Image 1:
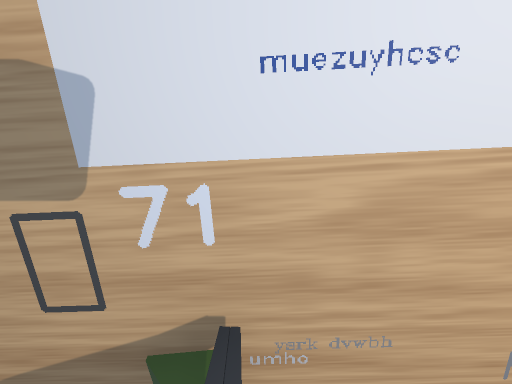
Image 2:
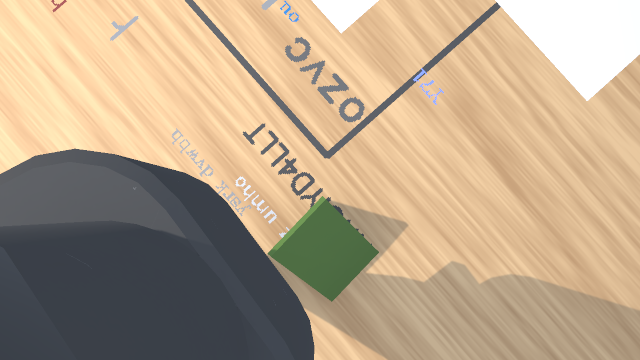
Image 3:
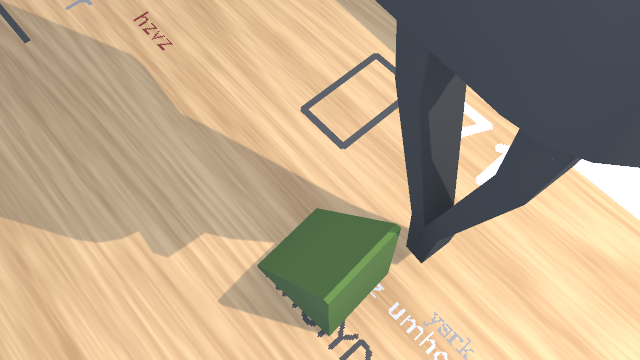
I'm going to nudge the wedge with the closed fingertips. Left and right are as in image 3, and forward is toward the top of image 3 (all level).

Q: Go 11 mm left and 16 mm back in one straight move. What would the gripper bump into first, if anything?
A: The wedge
